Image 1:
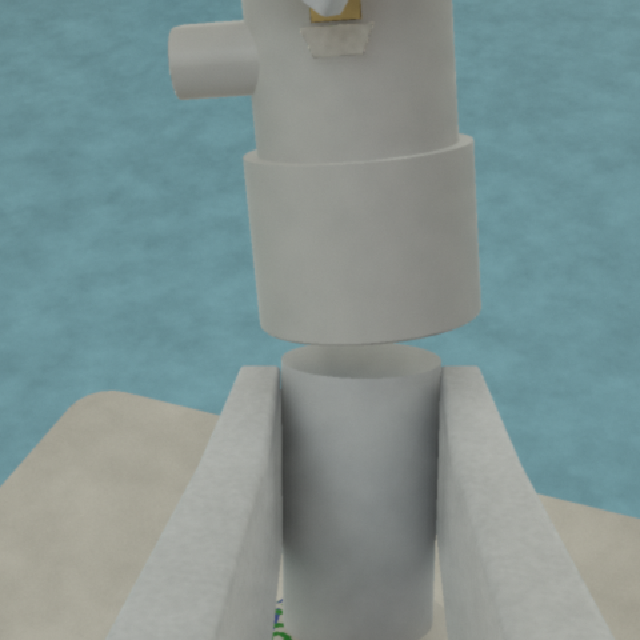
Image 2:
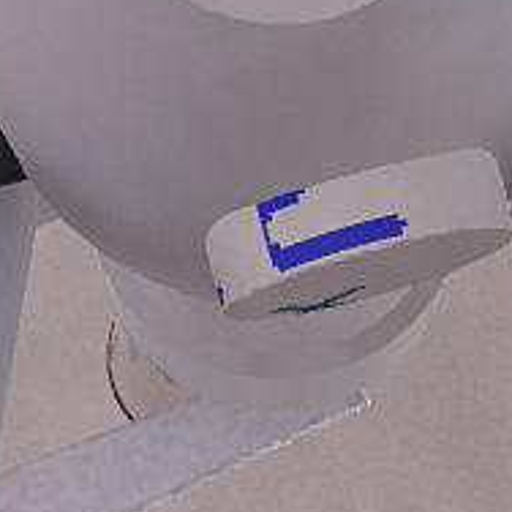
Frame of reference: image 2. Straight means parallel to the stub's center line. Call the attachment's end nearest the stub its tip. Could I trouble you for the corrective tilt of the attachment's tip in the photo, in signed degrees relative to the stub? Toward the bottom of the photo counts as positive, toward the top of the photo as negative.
-4°
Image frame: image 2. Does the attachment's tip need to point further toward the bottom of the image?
No
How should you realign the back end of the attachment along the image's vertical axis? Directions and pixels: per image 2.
Tilt it down
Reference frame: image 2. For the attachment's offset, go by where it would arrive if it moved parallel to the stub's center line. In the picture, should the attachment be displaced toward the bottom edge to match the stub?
No
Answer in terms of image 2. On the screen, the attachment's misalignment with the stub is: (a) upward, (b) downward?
(b) downward
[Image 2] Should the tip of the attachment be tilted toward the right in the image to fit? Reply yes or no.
no
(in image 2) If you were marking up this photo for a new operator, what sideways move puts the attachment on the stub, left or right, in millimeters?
Right, 2.0 mm
